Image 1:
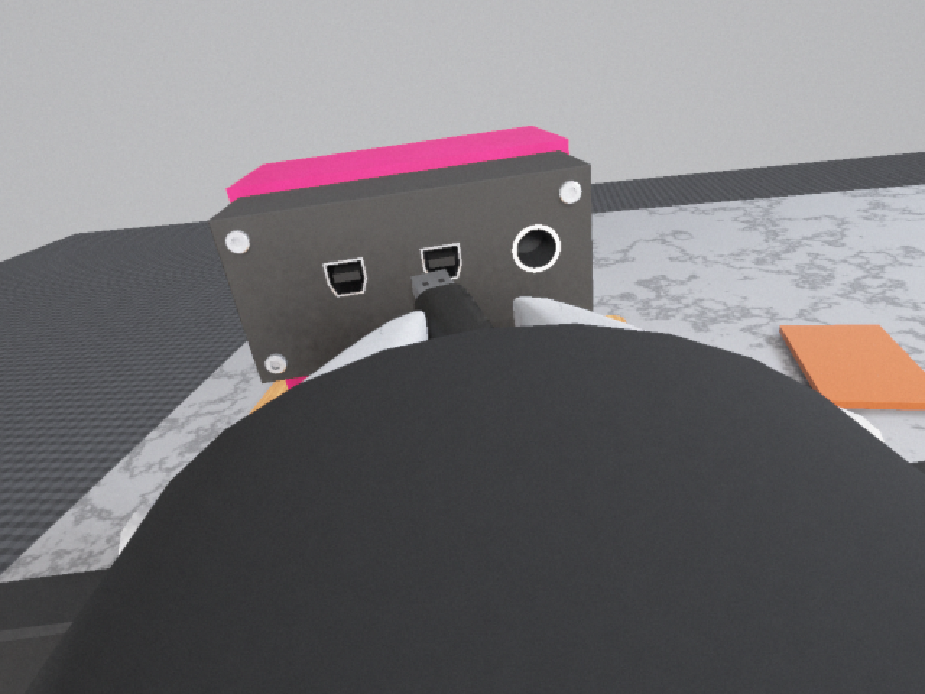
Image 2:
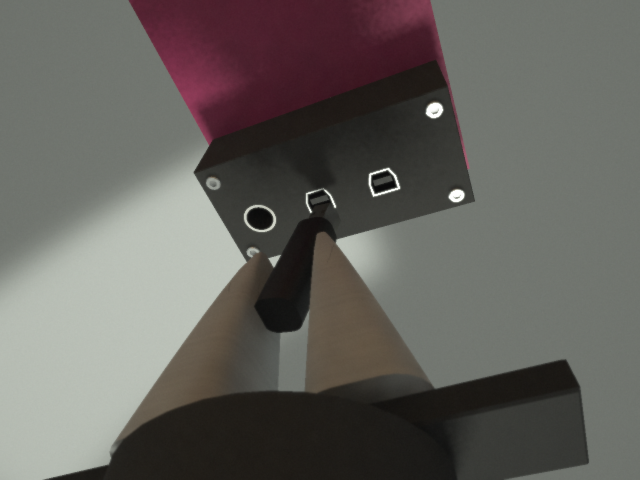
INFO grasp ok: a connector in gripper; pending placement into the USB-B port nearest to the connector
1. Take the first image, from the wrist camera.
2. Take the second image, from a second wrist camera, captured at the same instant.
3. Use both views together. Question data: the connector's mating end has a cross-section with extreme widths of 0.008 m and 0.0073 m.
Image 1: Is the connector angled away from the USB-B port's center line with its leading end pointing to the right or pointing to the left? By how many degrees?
left, 9°

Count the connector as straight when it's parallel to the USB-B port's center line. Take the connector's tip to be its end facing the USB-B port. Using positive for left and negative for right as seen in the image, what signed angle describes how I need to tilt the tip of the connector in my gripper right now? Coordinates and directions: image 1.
-9°

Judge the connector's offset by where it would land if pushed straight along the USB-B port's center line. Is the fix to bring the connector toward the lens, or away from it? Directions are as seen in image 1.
Toward the lens, 1.1 mm.

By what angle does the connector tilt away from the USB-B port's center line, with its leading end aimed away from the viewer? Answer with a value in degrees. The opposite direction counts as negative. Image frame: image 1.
-6

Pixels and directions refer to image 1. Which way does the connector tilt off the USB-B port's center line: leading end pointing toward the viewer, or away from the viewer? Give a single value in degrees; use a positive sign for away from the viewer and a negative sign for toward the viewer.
-6

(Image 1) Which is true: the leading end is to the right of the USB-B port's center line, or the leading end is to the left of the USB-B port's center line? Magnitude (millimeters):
left, 4.0 mm

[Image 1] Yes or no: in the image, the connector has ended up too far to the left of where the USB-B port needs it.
Yes
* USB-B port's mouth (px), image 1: (442, 263)
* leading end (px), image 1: (429, 287)
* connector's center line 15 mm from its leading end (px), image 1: (446, 316)
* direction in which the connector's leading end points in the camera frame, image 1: [-0.28, -0.48, 0.83]
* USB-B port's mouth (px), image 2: (319, 200)
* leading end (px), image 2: (326, 213)
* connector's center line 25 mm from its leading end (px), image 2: (305, 256)
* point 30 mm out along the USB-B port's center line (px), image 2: (312, 252)
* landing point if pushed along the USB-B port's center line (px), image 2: (328, 194)
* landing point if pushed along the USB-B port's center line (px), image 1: (427, 270)

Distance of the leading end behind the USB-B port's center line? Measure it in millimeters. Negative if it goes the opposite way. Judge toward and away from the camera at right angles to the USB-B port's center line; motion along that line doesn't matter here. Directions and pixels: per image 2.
-2.9
